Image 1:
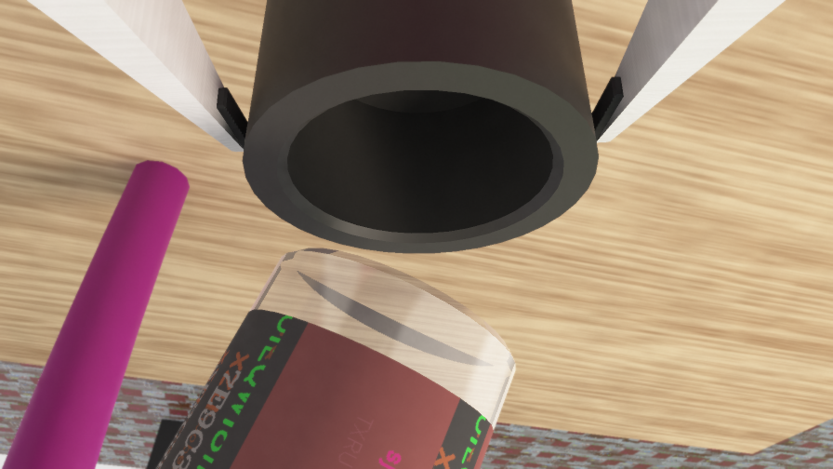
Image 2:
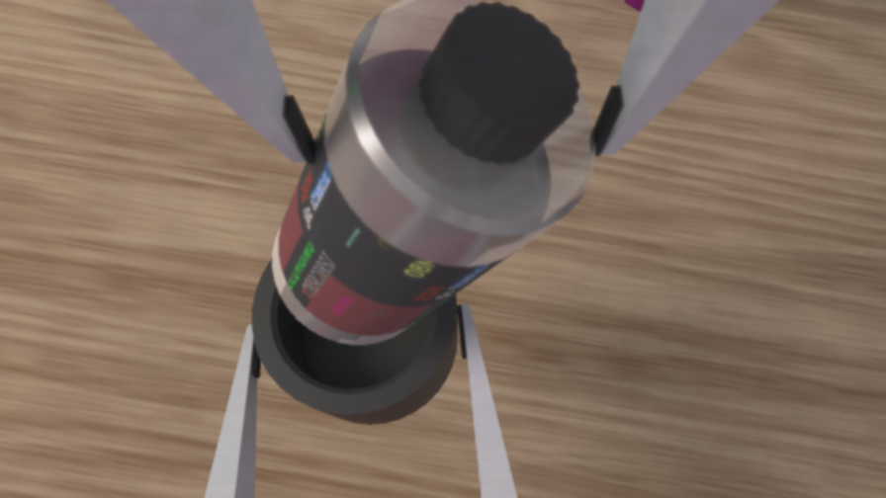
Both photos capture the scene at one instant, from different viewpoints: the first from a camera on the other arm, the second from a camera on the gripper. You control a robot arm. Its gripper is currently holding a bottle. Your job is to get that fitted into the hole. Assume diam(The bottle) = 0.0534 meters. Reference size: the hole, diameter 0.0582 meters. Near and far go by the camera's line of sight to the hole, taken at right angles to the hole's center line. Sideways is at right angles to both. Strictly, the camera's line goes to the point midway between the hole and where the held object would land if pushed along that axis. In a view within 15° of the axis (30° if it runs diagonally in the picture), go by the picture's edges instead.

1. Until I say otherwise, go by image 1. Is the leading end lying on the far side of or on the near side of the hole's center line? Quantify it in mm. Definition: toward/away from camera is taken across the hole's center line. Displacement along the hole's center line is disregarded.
7.0 mm to the far side

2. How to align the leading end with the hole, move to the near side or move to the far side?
near side

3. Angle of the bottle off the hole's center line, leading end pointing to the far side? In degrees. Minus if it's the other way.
-1

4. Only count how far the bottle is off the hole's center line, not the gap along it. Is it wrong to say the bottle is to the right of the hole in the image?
Yes

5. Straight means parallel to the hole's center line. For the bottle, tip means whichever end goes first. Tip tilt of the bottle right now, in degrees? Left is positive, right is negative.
-24°

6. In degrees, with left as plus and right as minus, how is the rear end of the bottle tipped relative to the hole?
+24°
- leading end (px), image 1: [397, 312]
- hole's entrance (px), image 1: [419, 183]
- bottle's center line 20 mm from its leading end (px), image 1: [355, 401]
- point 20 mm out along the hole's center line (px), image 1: [420, 267]
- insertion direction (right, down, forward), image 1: [0.00, -0.90, 0.44]
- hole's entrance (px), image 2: [354, 307]
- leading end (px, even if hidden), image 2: [354, 265]
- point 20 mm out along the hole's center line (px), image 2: [344, 293]
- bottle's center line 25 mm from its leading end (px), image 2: [376, 238]
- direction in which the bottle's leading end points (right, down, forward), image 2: [-0.37, 0.35, 0.86]
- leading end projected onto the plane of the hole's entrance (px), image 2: [366, 288]
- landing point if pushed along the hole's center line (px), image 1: [398, 199]

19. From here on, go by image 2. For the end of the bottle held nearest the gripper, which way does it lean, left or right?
right

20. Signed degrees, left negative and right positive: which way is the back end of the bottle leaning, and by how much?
+21°
